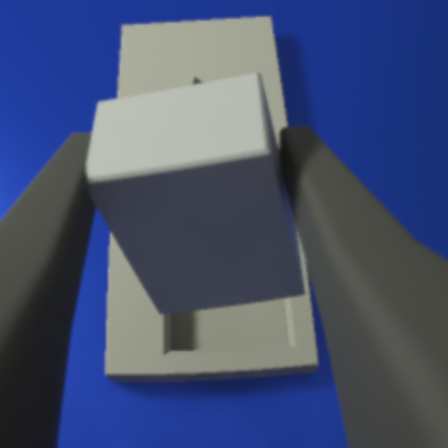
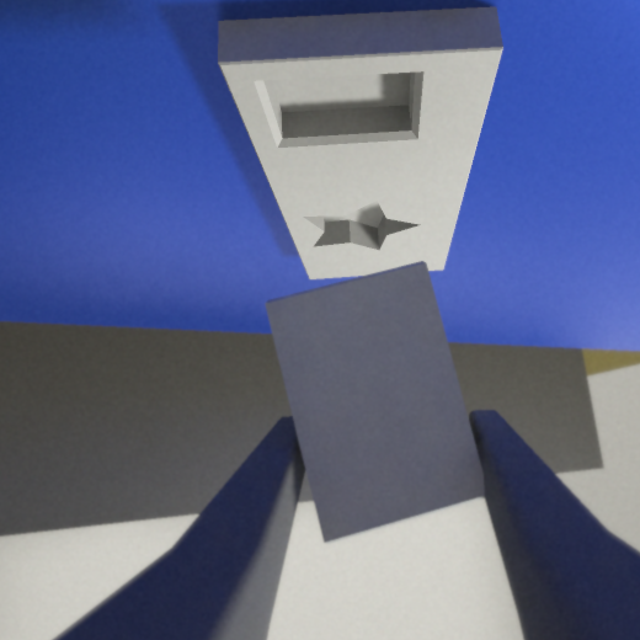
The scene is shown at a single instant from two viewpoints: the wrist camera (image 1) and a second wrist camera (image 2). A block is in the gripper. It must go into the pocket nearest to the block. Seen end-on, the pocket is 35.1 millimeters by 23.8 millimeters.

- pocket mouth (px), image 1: (227, 310)
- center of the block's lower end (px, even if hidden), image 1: (230, 268)
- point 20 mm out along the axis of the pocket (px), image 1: (225, 289)
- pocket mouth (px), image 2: (344, 113)
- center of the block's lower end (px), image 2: (347, 285)
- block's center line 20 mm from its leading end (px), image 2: (371, 375)
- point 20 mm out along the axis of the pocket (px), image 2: (348, 184)
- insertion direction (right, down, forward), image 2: [-0.08, -0.95, 0.30]
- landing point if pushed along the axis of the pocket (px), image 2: (337, 102)
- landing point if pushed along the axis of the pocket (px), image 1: (232, 323)

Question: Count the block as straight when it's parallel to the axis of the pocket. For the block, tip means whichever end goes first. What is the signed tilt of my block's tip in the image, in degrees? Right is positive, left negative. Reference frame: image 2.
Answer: -11°

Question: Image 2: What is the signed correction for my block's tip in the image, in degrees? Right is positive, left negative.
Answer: 11°

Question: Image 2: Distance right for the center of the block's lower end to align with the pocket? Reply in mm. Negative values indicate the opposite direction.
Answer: 1.6

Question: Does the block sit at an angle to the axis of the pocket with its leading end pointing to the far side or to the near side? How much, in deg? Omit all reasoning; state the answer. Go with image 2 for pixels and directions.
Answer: near side, 12 degrees

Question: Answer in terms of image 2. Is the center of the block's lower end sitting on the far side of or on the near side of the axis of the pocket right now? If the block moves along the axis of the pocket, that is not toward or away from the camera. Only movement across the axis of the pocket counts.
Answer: near side
